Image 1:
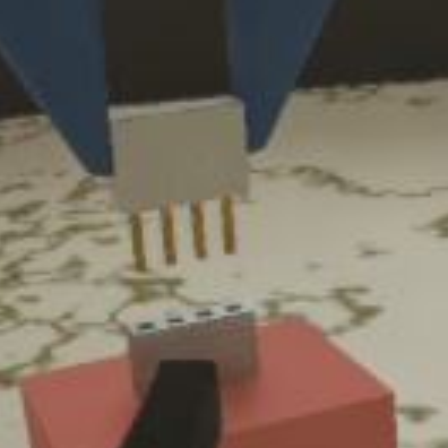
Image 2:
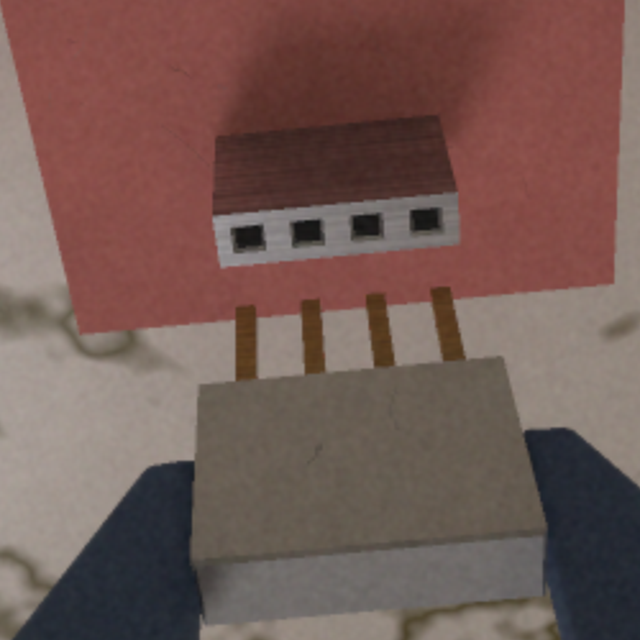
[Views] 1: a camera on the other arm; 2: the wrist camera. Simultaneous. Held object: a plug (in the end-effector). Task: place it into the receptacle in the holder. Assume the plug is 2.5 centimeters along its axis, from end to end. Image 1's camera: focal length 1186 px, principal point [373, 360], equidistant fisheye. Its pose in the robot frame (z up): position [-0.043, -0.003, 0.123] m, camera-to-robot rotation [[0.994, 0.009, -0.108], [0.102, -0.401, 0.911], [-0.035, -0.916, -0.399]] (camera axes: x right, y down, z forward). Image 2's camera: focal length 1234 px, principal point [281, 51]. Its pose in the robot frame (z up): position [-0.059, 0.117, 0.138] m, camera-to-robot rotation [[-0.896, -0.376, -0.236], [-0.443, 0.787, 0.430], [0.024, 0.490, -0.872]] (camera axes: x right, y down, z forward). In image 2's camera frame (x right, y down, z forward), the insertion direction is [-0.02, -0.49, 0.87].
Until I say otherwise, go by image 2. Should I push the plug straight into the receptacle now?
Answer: Yes. It's lined up and straight, so push it straight in.
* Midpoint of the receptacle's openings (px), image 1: [190, 316]
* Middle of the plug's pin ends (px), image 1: [186, 261]
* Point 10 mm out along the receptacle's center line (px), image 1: [184, 259]
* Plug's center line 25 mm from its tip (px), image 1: [172, 108]
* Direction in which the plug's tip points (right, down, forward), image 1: [0.04, 0.92, 0.40]
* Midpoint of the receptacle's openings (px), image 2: [337, 230]
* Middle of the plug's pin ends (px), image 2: [343, 303]
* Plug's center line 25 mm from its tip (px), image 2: [371, 579]
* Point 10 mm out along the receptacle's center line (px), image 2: [345, 309]
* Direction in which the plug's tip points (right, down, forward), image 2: [-0.03, -0.49, 0.87]
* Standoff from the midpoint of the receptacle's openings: 9.7 mm
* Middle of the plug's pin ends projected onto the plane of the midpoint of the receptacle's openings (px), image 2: [335, 227]
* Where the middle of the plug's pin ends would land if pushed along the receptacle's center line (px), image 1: [191, 317]
